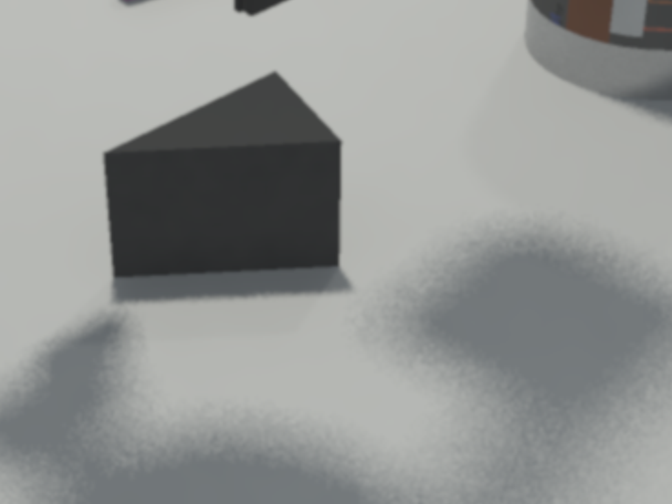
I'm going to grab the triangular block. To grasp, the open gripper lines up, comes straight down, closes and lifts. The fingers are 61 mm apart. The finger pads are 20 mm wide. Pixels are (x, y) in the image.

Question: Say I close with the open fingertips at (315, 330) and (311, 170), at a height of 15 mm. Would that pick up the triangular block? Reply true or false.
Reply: false
